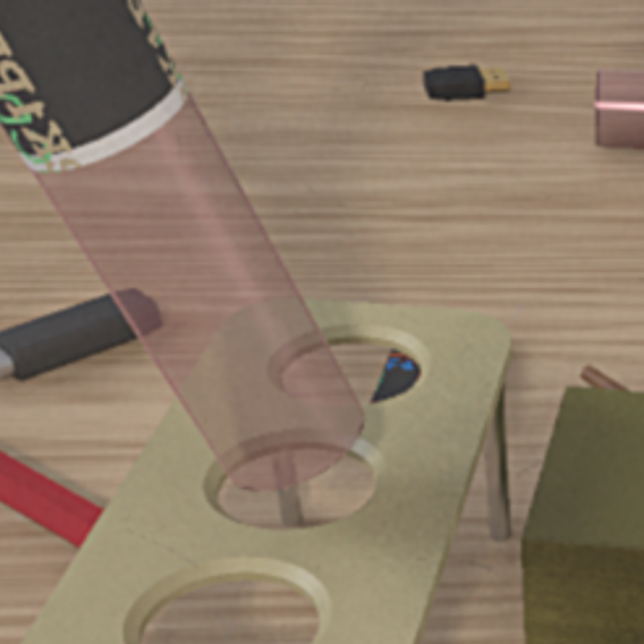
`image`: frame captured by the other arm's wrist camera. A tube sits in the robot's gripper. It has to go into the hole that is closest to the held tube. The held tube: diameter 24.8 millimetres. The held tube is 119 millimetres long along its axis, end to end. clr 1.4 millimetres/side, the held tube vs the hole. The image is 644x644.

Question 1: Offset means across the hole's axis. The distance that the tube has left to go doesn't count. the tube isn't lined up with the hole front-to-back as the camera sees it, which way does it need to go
back, away from the camera
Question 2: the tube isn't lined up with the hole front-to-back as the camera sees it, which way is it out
forward, toward the camera
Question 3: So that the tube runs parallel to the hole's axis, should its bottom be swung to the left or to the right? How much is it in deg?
Left, 19.3 degrees
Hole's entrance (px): (296, 476)
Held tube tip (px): (298, 446)
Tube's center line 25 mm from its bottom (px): (225, 323)
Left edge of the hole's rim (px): (215, 486)
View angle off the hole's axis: 56.3 degrees
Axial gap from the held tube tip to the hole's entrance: 1.11 cm
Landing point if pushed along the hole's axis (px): (306, 500)
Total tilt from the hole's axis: 19.3 degrees
